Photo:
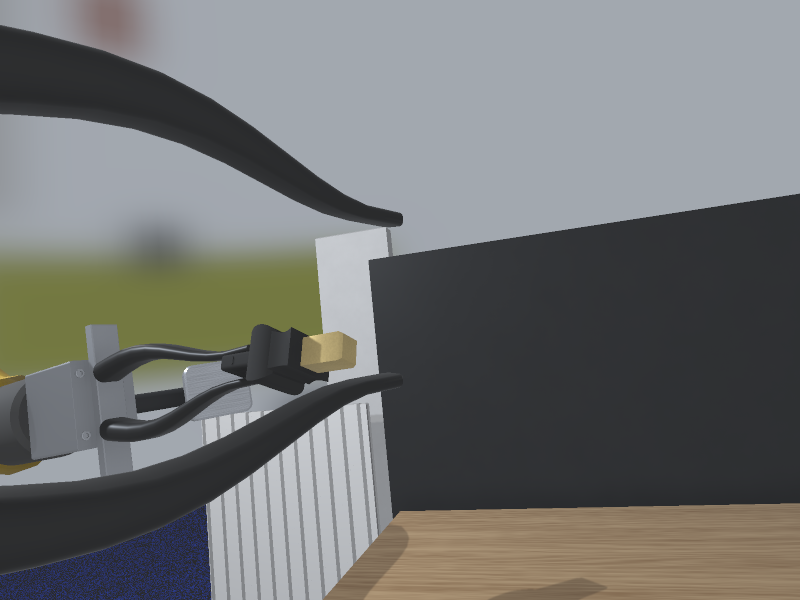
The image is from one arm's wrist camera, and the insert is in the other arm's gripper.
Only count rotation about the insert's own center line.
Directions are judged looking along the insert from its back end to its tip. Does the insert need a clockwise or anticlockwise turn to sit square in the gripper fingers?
Clockwise

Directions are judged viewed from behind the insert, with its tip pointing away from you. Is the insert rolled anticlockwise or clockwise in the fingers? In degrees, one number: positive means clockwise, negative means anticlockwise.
-18

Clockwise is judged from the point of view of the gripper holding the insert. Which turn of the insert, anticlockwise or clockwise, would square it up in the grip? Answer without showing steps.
Clockwise
